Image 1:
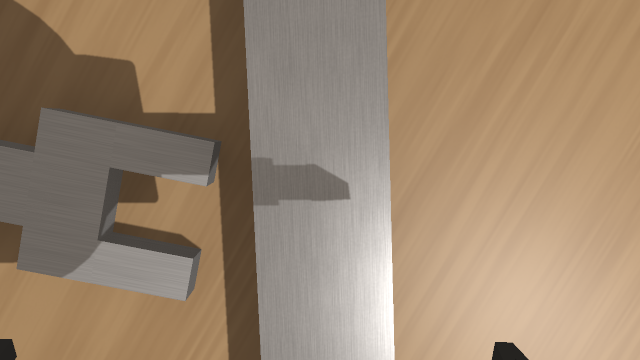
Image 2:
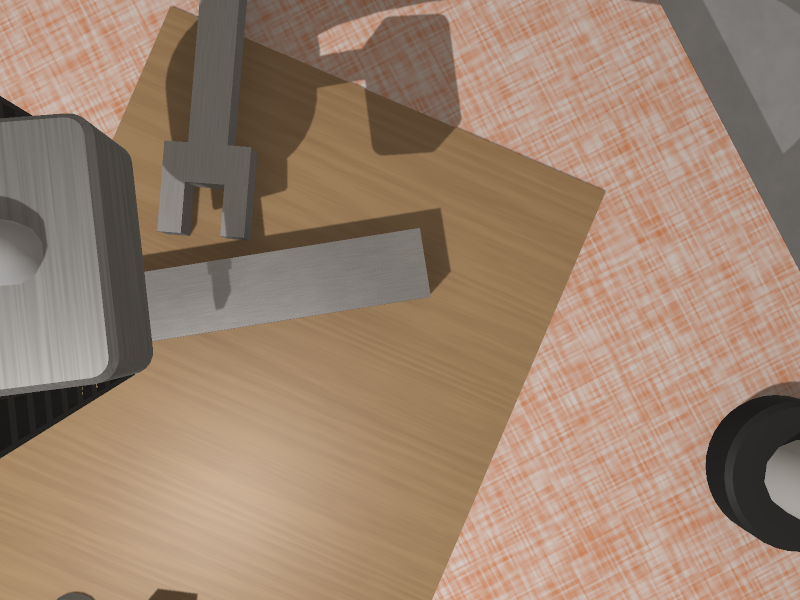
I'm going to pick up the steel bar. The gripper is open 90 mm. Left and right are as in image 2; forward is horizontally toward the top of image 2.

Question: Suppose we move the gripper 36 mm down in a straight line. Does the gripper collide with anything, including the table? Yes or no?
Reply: No
